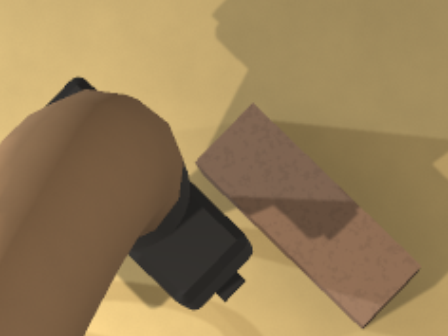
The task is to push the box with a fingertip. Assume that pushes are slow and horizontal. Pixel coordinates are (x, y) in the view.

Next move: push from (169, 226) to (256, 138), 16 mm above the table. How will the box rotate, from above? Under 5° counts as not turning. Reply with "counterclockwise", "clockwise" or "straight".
clockwise
